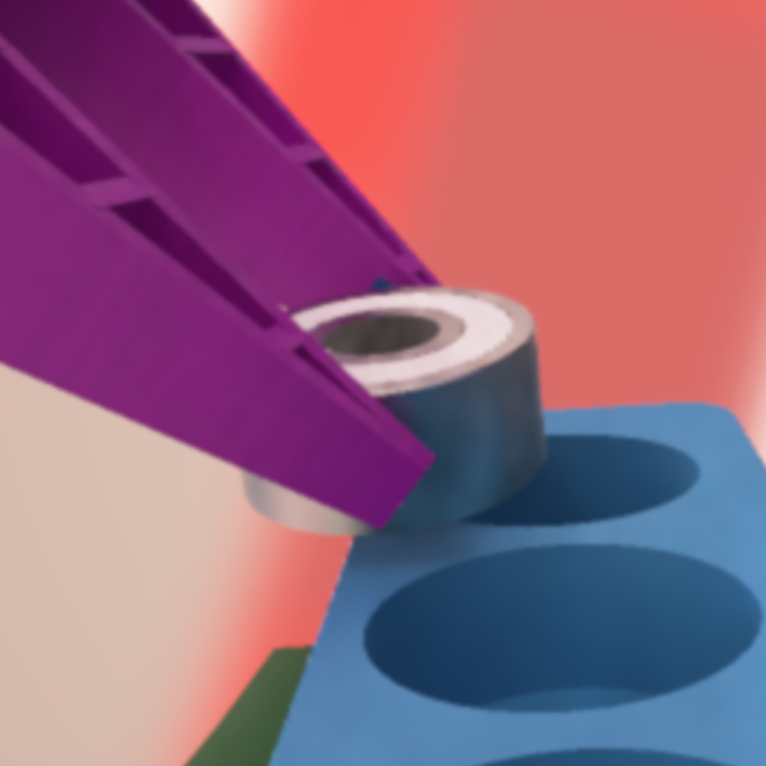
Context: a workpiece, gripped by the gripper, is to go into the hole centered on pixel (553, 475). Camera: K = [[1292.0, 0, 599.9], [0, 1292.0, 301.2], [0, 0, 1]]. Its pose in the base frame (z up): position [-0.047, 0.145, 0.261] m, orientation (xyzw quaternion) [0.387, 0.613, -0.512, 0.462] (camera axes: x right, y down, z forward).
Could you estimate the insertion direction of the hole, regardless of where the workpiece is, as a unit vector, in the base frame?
[0.95, 0.00, -0.32]
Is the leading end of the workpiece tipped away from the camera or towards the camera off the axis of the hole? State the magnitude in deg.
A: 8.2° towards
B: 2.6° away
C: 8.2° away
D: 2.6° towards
C
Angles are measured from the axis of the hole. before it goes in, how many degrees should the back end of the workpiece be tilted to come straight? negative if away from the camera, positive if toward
-8.2°
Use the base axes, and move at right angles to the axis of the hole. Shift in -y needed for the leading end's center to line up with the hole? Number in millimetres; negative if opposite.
3.9
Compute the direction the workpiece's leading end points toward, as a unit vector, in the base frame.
[0.93, -0.15, -0.33]
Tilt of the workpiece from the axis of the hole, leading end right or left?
right
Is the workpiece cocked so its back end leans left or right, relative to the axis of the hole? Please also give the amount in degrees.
left, 1.8°
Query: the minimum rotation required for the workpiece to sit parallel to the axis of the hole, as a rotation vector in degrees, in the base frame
[3, -1, 8]
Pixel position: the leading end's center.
(397, 462)
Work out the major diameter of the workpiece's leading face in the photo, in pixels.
304 px
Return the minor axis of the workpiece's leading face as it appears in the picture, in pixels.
126 px
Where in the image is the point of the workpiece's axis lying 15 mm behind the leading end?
(383, 349)
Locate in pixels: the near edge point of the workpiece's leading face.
(392, 533)
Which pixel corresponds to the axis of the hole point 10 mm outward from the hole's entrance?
(549, 399)
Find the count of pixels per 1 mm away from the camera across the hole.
2.4
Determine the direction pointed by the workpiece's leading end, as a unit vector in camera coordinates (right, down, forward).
[0.06, 0.95, 0.32]
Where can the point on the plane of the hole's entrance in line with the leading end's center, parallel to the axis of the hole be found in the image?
(399, 492)
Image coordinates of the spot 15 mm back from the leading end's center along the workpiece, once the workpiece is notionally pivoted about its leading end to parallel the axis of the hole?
(387, 344)
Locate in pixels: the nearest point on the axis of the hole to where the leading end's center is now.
(551, 446)
